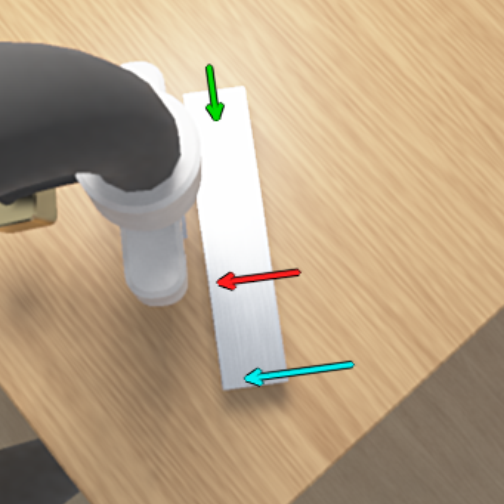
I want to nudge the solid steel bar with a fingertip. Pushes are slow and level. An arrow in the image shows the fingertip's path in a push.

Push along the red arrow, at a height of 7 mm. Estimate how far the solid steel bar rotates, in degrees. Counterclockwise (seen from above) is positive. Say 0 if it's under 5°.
-25
